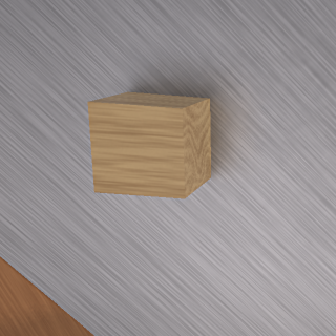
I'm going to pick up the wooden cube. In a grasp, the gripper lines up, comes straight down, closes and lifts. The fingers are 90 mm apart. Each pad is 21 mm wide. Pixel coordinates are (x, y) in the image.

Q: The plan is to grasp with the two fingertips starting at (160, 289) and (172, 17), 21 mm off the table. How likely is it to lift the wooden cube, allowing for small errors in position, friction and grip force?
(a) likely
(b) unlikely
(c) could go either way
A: a
